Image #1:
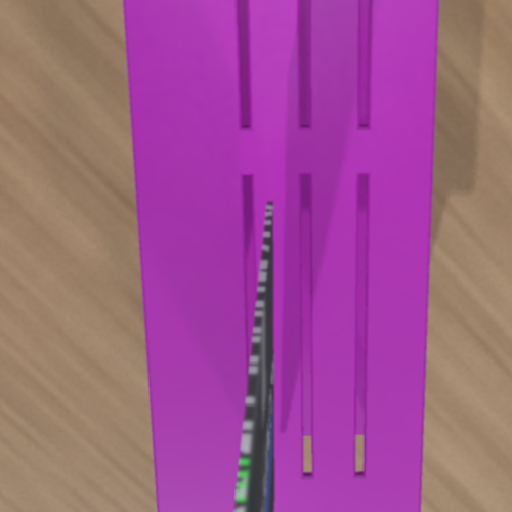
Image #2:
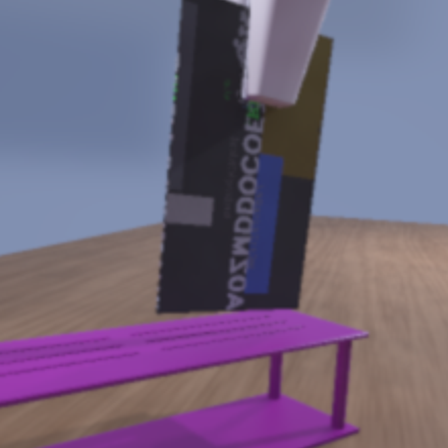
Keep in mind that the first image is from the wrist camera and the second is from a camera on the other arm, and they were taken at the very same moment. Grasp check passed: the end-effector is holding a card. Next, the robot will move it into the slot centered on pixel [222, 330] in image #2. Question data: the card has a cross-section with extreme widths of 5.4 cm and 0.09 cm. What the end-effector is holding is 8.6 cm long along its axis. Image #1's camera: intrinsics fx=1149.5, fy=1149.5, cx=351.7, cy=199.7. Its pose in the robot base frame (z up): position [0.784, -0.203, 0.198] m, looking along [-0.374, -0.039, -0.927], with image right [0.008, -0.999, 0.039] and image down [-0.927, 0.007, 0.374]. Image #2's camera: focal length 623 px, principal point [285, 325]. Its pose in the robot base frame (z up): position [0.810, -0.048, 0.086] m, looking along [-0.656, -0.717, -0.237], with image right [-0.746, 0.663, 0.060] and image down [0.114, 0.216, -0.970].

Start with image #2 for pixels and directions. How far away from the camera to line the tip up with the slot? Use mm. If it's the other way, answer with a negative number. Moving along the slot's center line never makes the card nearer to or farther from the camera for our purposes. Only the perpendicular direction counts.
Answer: 4
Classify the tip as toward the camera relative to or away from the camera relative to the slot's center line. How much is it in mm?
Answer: toward, 4 mm
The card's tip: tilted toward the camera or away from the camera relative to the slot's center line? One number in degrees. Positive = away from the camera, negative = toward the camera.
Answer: -2
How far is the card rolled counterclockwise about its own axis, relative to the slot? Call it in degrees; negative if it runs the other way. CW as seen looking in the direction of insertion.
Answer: -1
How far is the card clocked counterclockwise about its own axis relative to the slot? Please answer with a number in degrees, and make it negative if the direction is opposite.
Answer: -1
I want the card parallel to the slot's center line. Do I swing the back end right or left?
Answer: left
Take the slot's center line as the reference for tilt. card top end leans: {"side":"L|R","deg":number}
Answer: {"side":"R","deg":4}
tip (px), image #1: [271, 359]
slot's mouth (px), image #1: [306, 334]
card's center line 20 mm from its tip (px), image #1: [265, 440]
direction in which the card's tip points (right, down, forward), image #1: [-0.02, -0.44, 0.90]
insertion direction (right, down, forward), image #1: [-0.04, -0.37, 0.93]
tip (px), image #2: [233, 311]
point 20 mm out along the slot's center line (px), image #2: [224, 268]
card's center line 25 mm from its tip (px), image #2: [242, 230]
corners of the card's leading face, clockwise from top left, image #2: [159, 313], [293, 308], [295, 309], [161, 314]
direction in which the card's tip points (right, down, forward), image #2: [-0.12, 0.97, 0.20]
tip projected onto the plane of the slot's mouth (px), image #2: [232, 334]
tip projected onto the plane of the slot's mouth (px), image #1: [272, 335]
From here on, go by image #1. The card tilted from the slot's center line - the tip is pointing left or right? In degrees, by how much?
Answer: right, 1 degree
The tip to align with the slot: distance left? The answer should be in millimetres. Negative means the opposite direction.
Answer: -5
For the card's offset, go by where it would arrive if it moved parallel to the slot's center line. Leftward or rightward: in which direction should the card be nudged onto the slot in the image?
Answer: Rightward
